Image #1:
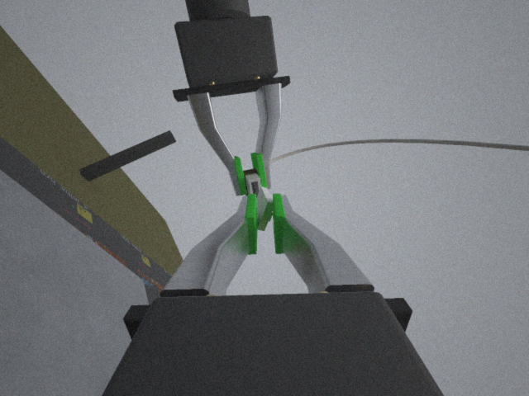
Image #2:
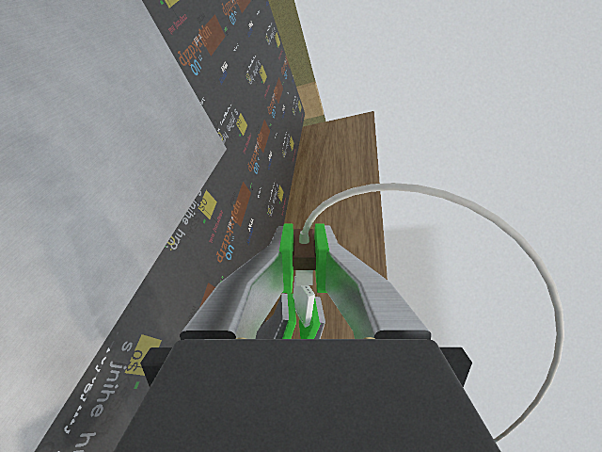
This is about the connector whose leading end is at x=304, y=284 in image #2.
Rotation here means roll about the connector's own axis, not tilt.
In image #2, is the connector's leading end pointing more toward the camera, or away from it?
toward
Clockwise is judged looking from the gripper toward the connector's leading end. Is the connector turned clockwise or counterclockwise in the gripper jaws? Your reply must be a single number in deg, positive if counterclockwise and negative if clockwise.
-21
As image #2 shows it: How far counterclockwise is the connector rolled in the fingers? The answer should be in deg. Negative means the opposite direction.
21
